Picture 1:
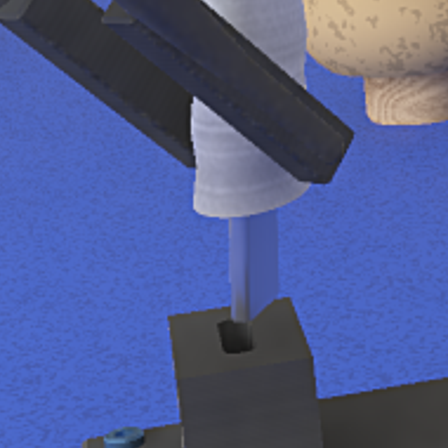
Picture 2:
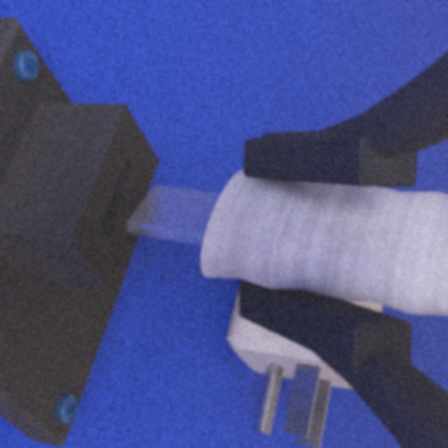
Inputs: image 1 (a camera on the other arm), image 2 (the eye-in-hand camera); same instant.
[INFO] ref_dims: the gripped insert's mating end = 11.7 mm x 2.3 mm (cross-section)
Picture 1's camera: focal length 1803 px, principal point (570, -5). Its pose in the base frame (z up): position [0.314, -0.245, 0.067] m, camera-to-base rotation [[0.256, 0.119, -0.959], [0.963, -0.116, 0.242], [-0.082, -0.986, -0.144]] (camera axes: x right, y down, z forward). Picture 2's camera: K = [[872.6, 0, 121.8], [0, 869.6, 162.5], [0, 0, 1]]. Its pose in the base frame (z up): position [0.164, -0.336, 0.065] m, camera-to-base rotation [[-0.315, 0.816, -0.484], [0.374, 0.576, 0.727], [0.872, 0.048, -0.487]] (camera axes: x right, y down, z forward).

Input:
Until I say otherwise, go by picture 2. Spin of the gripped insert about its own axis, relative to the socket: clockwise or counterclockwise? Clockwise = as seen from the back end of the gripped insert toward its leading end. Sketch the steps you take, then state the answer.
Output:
Across its leading end, its midline runs from (141, 202) to (143, 214)
Matched to the socket, that would run from (140, 204) to (144, 212)
So it's rolled about 25° clockwise
So: Clockwise

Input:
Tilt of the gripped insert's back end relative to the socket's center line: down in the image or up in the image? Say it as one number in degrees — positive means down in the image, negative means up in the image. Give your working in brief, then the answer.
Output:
Leading end at (142, 208)
30 mm back along its center line: (338, 237)
If it were straight, that would be at (336, 224)
The difference has a component of 13.0 px down in the image
At about 7.26 px/mm, that's 13.0 / 7.26 = 1.8 mm
Its back end leans asin(1.8 / 30) = 3° that way, so its leading end points up in the image
So: 3

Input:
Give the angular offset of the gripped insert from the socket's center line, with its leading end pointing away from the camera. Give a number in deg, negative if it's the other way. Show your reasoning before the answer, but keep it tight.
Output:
If it were straight, the gripped insert would be seen about 62° from end-on
It's seen about 66° from end-on
Its back end leans 66 - 62 = 4° away from the camera, so its leading end points towards the camera
So: -4

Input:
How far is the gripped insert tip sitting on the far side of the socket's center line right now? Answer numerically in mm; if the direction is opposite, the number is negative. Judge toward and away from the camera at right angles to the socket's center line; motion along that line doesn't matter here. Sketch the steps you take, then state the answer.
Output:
Picture 2: leading end at (142, 208), socket at (119, 197)
Picture 1: leading end at (255, 307), socket at (237, 335)
Let g be the gap along the axis, d the offset away from picture 2's camera, and s the offset downward in picture 2
s ≈ 1.4 mm
In picture 2 it looks 3.7 mm out along the axis: 0.87 g + 0.49 d = 3.7
In picture 1 it looks 2.6 mm across the axis (right is positive): 0.84 d + 0.55 s = 2.6
Solving: g = 3.0 mm, d = 2.2 mm
So: 2.2

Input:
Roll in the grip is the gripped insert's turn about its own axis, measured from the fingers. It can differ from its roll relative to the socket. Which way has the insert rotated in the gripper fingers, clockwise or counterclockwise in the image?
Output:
Counterclockwise

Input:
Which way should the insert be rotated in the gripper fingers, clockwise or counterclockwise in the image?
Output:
Clockwise
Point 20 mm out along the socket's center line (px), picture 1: (218, 171)
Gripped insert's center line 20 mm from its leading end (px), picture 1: (251, 142)
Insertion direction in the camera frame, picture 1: [0.08, 0.99, 0.14]
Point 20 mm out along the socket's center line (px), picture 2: (241, 207)
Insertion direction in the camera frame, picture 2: [-0.87, -0.05, 0.49]
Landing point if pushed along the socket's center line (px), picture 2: (125, 206)
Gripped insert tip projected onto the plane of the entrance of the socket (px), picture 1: (258, 332)

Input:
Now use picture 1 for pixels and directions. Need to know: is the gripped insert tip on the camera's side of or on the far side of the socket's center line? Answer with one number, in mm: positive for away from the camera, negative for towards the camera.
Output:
0.1

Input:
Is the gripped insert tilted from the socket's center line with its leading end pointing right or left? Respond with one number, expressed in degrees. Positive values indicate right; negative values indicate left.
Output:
-5
